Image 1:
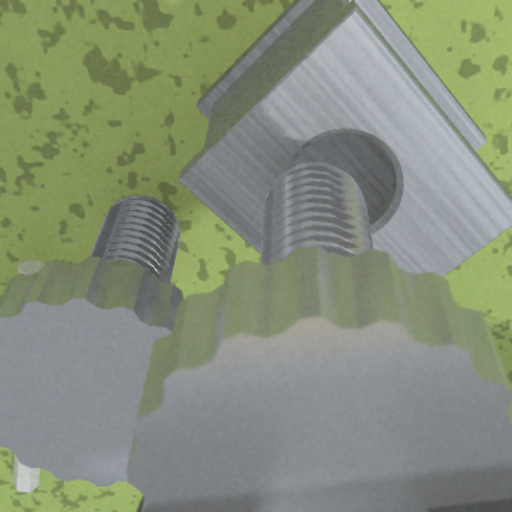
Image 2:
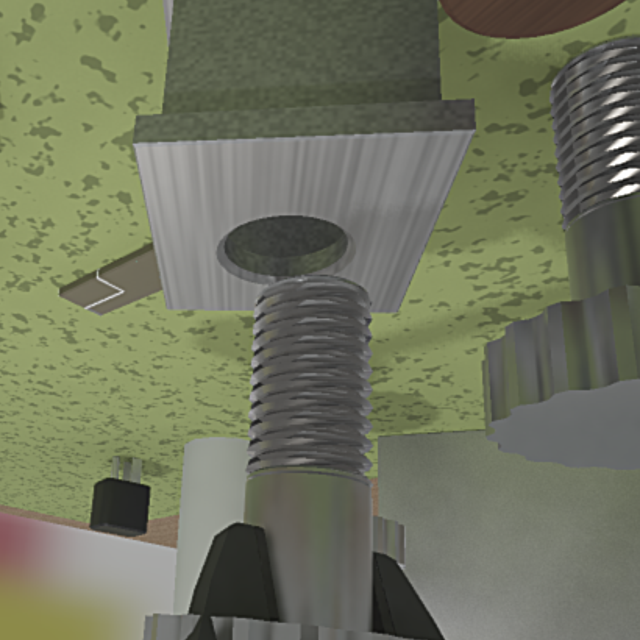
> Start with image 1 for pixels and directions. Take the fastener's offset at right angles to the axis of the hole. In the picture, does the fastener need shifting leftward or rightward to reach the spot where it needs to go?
It needs shifting rightward.

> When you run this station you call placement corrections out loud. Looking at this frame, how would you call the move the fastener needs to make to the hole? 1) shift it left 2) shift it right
2

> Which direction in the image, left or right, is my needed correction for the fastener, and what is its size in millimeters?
Right, 6 mm
